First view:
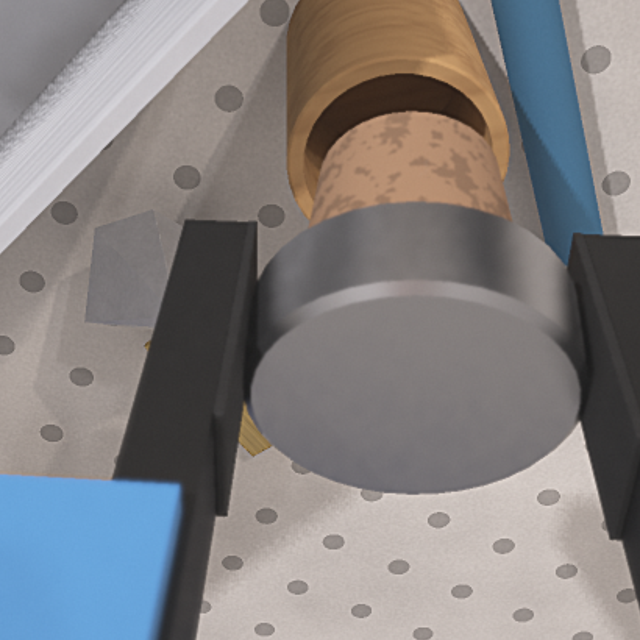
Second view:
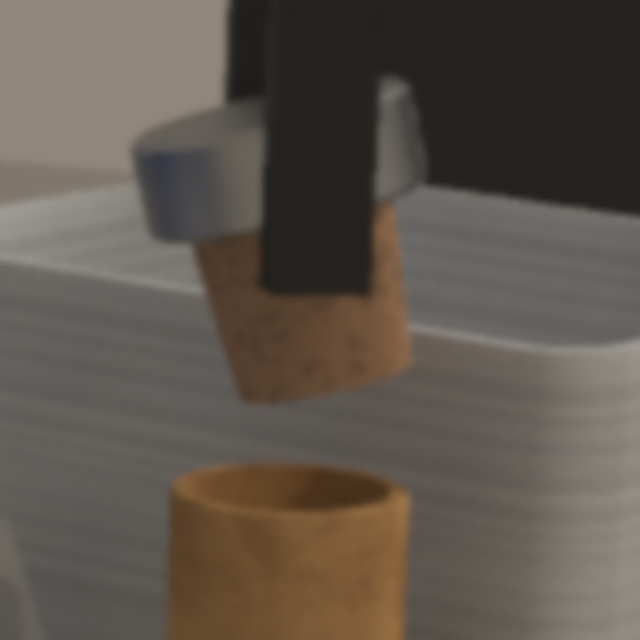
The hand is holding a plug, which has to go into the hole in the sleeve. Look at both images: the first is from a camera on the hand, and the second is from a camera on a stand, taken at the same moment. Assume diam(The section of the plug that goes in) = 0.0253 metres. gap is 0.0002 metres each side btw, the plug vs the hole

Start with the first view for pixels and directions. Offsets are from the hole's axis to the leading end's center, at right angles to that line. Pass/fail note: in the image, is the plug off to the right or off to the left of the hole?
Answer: Off to the right
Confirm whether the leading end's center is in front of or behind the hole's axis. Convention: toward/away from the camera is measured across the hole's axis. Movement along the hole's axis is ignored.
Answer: In front
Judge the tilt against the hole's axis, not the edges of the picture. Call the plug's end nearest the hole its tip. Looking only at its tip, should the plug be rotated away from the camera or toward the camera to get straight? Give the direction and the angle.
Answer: Away from the camera, 12°
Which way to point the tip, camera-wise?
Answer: Away from the camera.
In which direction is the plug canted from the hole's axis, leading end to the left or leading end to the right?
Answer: Right
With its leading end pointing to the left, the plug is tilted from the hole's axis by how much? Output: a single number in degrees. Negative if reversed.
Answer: -6
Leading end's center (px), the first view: (408, 183)
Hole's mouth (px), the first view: (397, 162)
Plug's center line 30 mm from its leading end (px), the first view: (411, 371)
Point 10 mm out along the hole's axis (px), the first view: (403, 197)
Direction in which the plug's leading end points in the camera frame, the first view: [0.09, -0.75, 0.66]
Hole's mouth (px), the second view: (289, 488)
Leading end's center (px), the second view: (325, 379)
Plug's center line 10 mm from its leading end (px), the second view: (309, 302)
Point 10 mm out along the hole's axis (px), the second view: (291, 411)
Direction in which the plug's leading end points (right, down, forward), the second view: [0.22, 0.94, 0.28]
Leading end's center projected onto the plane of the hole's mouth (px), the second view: (322, 488)
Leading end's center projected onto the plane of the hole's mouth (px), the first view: (399, 134)
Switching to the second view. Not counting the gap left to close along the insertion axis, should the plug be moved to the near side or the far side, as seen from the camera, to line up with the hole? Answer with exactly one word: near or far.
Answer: near
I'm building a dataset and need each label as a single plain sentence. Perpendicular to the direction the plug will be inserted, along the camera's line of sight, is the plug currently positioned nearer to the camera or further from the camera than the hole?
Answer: It is positioned further from the camera.
